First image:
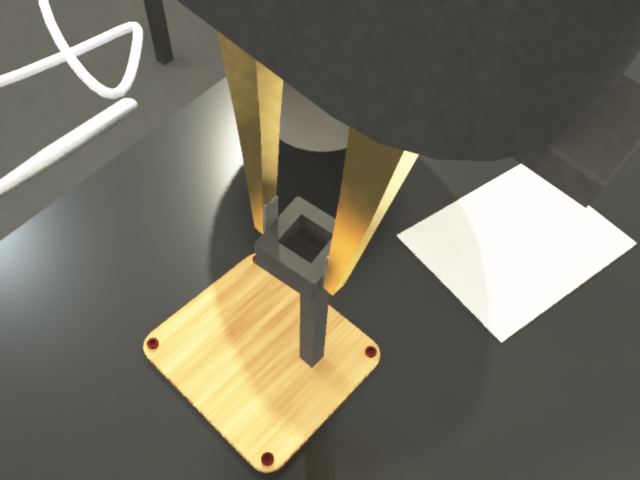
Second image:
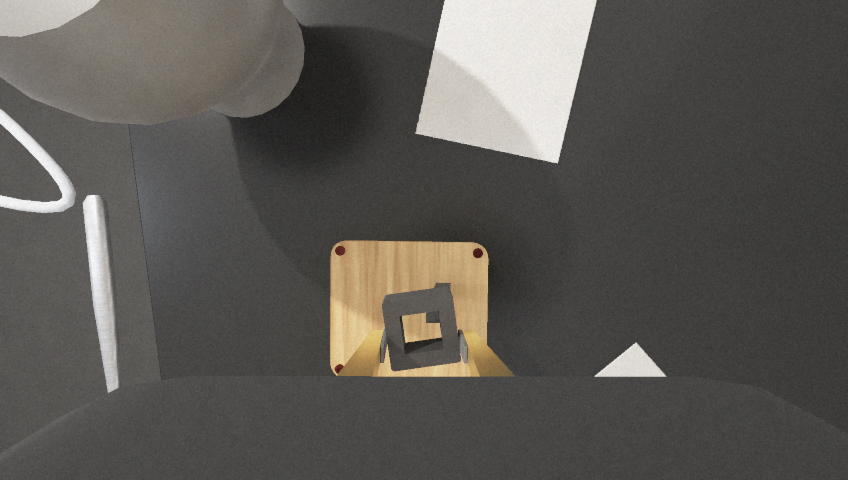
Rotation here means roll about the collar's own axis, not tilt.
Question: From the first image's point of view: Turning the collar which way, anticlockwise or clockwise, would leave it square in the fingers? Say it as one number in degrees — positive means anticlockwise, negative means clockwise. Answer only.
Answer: -8

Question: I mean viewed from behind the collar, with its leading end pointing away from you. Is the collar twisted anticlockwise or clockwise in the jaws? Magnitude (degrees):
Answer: 8 deg anticlockwise

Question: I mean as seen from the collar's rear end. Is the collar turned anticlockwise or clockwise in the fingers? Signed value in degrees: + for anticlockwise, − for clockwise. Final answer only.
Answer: 8
